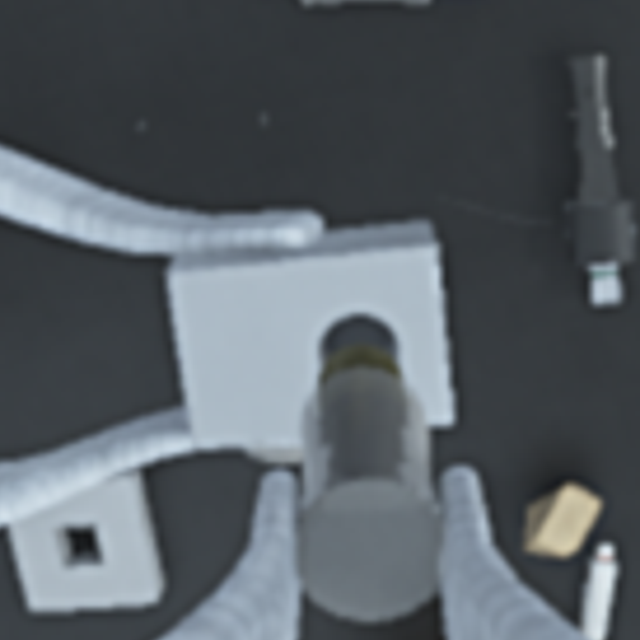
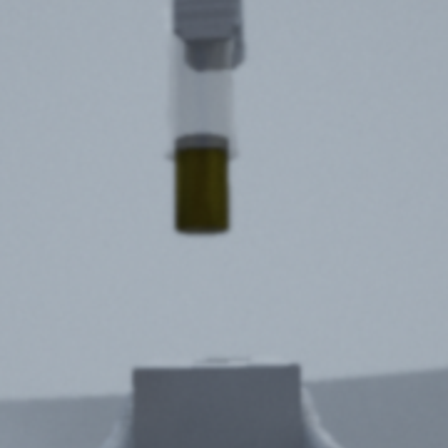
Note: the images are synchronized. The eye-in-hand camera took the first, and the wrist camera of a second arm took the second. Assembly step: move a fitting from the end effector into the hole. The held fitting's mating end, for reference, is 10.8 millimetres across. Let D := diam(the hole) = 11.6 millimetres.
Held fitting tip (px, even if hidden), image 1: [360, 385]
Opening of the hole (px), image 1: [359, 353]
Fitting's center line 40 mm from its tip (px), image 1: [369, 518]
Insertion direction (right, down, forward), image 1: [0.02, -0.20, 0.98]
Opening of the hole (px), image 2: [222, 360]
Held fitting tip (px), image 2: [202, 231]
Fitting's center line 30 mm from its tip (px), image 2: [200, 84]
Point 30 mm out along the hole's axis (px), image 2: [218, 204]
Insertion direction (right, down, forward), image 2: [0.02, 1.00, -0.10]
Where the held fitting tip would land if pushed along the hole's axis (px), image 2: [205, 360]
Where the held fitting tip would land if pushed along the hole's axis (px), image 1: [359, 330]
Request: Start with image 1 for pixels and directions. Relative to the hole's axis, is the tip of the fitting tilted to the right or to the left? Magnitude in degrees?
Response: Left, 1°
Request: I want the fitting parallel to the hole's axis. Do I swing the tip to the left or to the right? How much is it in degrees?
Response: Right, 1°
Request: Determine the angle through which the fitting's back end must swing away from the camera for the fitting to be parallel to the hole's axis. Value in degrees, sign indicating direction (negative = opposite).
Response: -1
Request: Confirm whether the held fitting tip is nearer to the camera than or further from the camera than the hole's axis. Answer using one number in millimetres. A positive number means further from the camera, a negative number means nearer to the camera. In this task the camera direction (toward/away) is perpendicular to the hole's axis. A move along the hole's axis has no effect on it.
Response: -3.3
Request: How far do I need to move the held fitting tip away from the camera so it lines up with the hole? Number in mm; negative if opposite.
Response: 3.3
